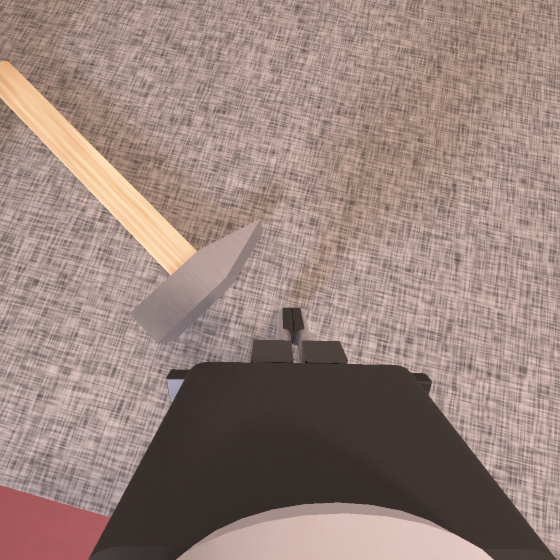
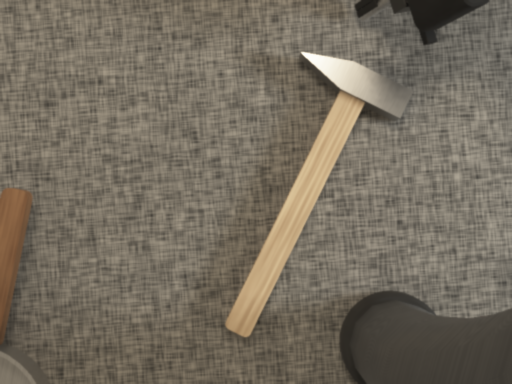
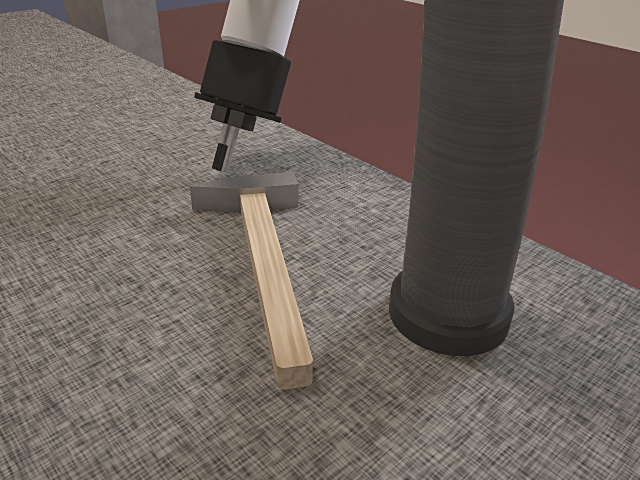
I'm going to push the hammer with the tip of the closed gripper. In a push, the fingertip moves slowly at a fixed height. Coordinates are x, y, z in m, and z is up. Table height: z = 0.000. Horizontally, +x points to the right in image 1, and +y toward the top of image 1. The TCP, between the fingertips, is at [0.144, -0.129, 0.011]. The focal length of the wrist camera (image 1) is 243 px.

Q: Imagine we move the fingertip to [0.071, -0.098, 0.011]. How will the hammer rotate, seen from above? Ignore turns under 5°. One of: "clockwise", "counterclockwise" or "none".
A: none

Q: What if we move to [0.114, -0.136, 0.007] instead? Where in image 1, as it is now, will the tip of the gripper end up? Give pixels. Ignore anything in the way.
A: [247, 326]

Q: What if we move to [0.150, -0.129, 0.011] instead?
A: [299, 315]
